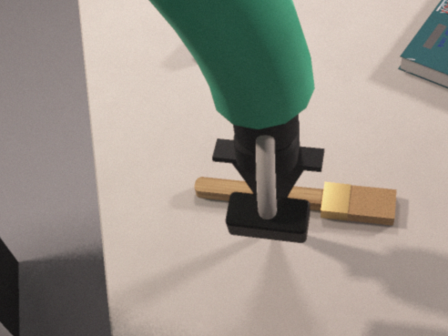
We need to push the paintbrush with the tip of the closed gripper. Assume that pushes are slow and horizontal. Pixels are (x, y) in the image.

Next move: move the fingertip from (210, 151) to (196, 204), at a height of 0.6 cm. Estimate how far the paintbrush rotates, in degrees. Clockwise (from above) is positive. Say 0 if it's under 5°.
-13
